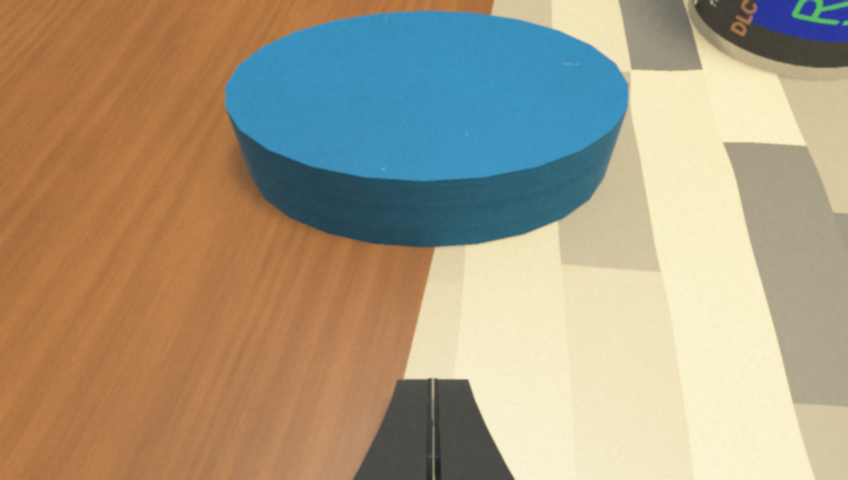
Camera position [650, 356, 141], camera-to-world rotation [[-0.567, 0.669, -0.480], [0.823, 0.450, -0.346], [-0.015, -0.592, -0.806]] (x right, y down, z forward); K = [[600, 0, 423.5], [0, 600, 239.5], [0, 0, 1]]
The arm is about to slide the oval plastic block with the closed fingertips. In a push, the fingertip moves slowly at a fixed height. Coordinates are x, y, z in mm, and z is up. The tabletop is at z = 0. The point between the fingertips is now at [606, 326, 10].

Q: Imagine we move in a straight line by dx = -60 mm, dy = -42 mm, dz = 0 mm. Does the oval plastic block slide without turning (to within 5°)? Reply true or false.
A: true

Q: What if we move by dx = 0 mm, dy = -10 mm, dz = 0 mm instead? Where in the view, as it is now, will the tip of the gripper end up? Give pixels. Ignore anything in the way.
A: [397, 367]

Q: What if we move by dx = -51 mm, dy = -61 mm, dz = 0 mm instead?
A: [359, 152]
